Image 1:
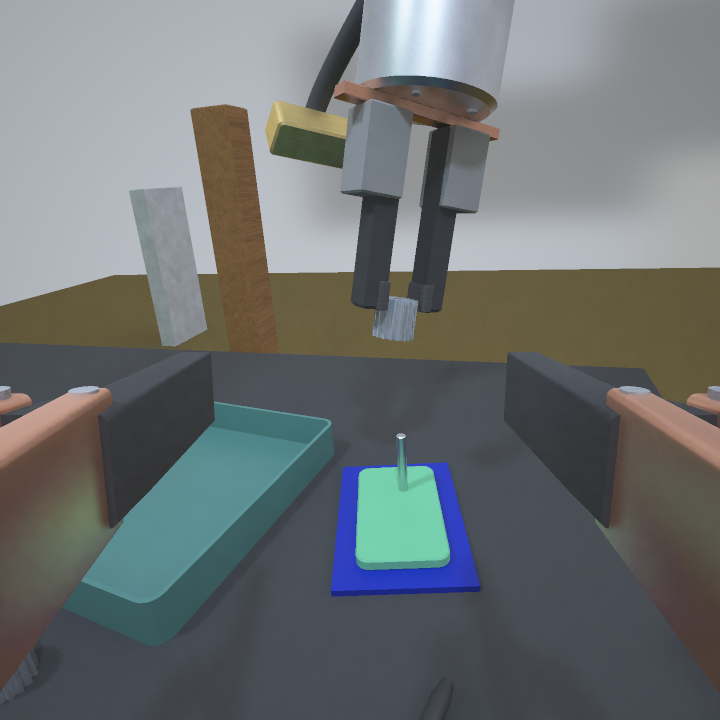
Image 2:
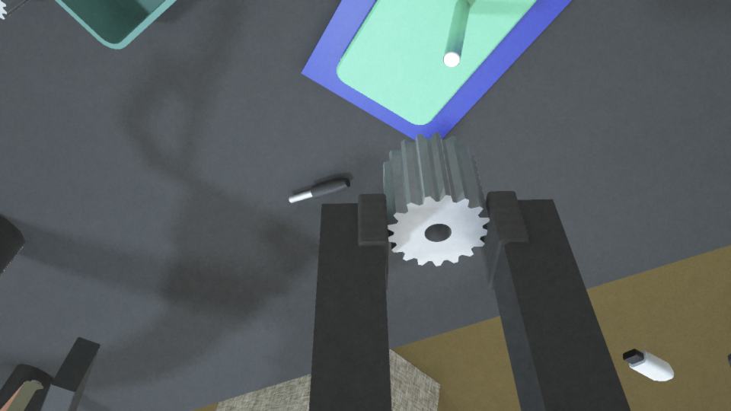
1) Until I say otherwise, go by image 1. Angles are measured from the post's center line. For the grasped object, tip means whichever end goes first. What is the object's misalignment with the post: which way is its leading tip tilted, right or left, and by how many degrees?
Left, 10 degrees
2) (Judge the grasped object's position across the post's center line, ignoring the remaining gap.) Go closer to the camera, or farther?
Closer.
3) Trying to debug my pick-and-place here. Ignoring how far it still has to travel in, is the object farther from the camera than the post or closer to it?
Farther
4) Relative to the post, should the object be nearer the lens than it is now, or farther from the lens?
Nearer
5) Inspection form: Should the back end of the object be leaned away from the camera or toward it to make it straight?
The back end should be leaned 9° toward the camera.
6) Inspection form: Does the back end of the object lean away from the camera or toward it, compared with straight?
The back end leans 9° away from the camera.
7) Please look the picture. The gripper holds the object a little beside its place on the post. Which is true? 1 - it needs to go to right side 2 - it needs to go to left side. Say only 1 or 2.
1
